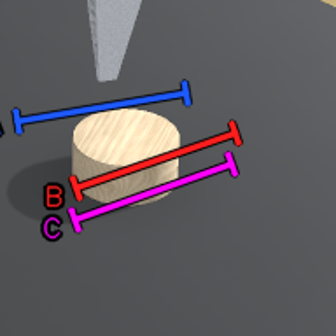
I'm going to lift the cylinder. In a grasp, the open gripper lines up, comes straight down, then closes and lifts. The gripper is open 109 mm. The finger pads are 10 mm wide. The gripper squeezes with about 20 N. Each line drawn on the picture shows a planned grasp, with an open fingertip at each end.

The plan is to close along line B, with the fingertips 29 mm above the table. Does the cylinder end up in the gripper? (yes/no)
no
